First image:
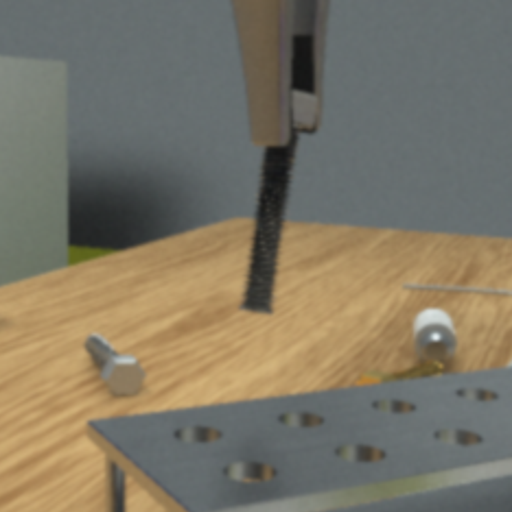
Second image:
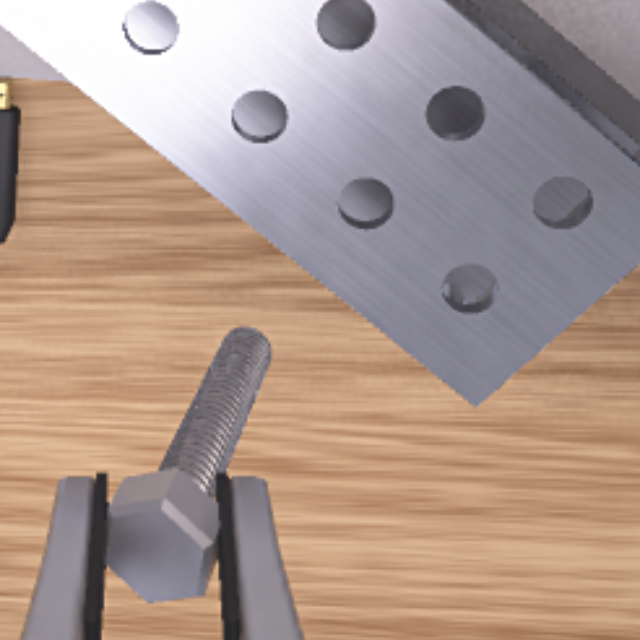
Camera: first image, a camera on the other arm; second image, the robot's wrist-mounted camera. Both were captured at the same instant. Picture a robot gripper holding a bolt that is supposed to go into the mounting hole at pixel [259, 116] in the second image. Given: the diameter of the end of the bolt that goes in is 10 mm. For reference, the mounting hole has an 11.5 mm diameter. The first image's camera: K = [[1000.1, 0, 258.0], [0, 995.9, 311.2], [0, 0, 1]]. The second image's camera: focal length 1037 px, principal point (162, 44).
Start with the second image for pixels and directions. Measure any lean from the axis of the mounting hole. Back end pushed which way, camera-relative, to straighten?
Away from the camera.
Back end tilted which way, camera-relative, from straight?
Toward the camera.
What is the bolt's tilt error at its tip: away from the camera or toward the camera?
The tip is off by 2.1° away from the camera.
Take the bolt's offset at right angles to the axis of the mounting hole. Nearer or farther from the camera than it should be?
farther
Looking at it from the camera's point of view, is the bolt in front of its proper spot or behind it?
behind
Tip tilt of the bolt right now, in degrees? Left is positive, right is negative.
-10.1°
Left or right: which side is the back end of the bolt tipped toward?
Left
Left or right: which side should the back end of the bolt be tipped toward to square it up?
Right
